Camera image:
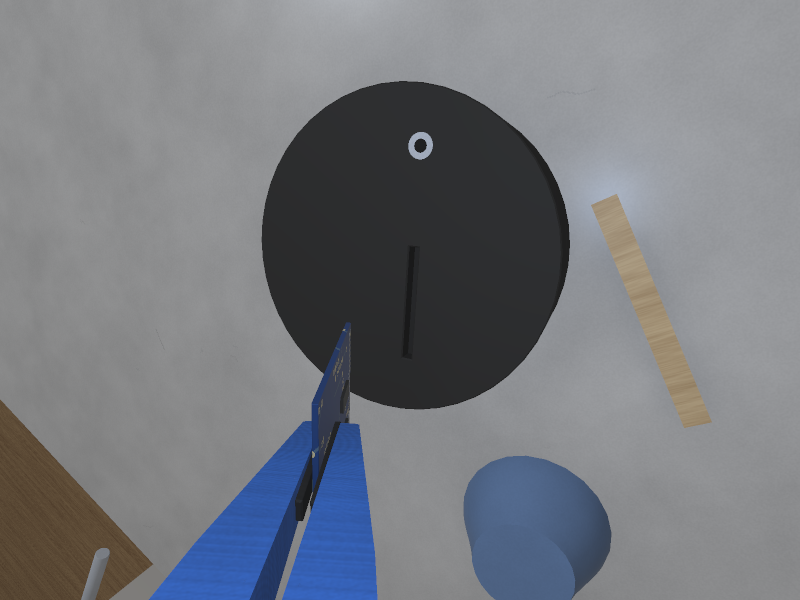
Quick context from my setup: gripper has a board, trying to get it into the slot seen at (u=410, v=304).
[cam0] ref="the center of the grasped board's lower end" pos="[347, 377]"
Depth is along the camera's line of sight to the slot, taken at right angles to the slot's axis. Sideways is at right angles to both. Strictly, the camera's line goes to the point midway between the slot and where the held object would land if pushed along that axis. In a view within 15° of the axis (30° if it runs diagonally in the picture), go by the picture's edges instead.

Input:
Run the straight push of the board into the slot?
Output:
No. Tilt the board's tail end 16 degrees toward the top of the picture and 15 degrees to the far side, pivoting on its leading end. Move the board 10.7 mm toward the top of the picture and 23.5 mm to the near side. Then guide it straight in.
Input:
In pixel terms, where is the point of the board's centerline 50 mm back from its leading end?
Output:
[318, 470]
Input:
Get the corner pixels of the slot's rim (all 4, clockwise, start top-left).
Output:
[409, 246], [418, 247], [410, 359], [401, 357]
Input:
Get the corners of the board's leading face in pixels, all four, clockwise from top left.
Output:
[346, 322], [350, 323], [349, 428], [345, 427]
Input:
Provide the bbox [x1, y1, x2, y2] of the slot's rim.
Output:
[401, 246, 418, 359]
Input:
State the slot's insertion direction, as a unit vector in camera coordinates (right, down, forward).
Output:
[0.40, -0.20, 0.90]
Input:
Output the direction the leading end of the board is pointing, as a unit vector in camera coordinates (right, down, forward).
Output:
[0.03, -0.30, 0.95]
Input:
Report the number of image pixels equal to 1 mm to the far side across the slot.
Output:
2.4
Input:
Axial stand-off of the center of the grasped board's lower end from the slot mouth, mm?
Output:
24.2 mm
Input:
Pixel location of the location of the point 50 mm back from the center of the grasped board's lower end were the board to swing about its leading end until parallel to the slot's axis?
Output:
[247, 445]
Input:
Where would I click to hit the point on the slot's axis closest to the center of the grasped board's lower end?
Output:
[381, 319]
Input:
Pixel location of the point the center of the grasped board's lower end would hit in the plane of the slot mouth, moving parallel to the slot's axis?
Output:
[378, 356]
